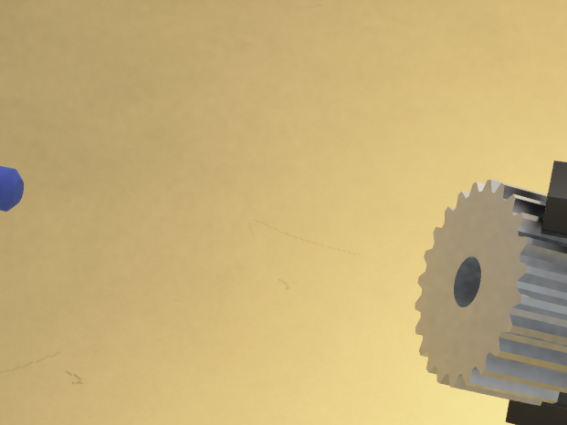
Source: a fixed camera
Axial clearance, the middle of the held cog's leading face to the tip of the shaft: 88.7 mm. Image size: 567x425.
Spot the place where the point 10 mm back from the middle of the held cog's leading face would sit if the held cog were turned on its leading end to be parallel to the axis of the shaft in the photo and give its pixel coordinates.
(522, 292)
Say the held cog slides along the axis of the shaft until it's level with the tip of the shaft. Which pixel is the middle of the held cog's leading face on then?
(20, 192)
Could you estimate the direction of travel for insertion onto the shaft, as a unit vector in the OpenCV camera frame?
[-0.96, -0.18, 0.22]
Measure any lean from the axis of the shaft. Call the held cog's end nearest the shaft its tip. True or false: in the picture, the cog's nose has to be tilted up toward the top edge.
False
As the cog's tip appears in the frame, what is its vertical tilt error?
Tip tilted up
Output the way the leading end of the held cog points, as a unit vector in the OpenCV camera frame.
[-0.92, -0.24, -0.31]
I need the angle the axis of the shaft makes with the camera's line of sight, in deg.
69
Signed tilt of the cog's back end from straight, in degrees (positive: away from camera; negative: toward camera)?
+31°
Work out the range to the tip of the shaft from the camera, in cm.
27.2 cm
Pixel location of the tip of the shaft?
(18, 191)
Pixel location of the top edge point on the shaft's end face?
(21, 179)
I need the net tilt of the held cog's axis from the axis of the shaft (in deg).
31
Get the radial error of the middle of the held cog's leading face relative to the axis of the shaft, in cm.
0.1
